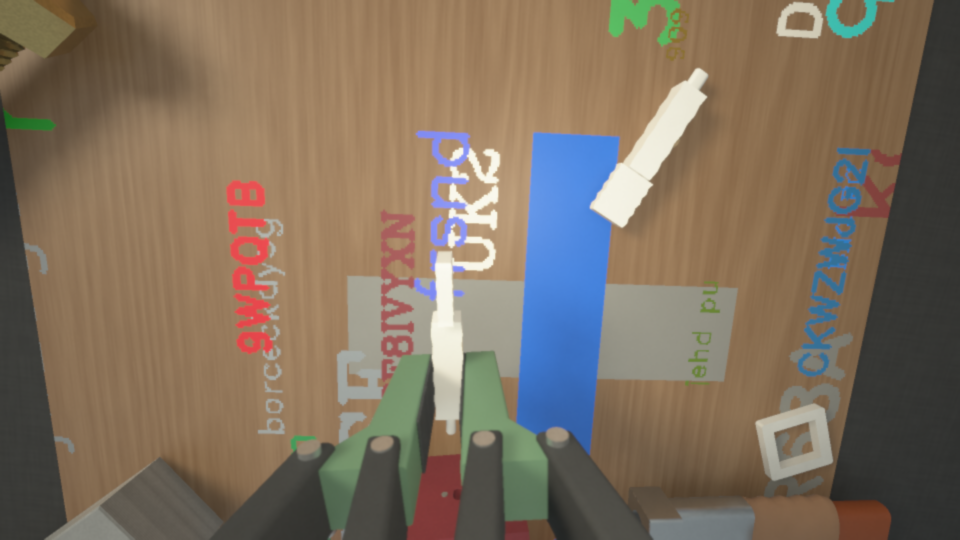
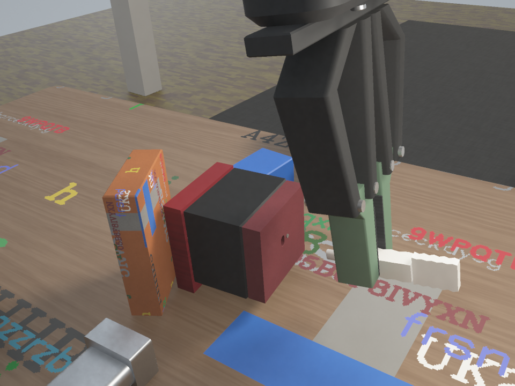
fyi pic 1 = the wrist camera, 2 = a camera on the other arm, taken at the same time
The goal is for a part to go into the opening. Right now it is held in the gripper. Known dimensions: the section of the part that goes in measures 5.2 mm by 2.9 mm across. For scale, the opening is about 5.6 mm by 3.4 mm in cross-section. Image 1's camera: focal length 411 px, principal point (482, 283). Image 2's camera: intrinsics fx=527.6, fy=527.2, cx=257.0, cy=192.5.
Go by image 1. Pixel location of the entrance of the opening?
(458, 493)
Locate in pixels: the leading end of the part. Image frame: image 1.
(451, 429)
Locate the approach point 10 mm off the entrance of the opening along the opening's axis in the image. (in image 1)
(456, 466)
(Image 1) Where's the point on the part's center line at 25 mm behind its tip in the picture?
(448, 361)
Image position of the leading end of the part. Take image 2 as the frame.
(327, 254)
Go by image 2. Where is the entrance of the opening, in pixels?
(282, 240)
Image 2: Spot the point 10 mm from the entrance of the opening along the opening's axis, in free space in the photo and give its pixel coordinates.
(302, 246)
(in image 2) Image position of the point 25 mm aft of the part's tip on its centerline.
(380, 262)
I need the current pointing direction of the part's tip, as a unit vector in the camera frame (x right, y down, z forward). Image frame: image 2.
[-0.84, -0.09, 0.54]
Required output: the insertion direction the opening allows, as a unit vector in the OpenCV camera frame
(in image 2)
[-0.87, -0.20, 0.44]
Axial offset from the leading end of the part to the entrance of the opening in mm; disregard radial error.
22.3 mm
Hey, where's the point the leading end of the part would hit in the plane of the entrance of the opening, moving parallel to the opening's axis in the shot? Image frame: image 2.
(283, 242)
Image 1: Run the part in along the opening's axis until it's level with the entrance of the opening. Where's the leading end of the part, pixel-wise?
(455, 491)
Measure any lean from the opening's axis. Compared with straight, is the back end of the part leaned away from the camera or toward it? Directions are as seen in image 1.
Toward the camera
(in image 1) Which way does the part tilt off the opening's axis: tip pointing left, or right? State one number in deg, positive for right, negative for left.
-2
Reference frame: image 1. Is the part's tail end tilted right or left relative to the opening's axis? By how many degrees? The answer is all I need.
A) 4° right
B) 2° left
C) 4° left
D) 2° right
D
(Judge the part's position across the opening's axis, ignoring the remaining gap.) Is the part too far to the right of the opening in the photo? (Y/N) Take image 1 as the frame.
N
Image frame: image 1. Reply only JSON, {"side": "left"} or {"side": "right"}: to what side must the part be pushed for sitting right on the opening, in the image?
{"side": "right"}
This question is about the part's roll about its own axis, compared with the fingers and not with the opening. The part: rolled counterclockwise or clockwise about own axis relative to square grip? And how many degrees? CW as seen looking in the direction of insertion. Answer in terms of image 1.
2° counterclockwise
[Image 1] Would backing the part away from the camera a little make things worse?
Yes
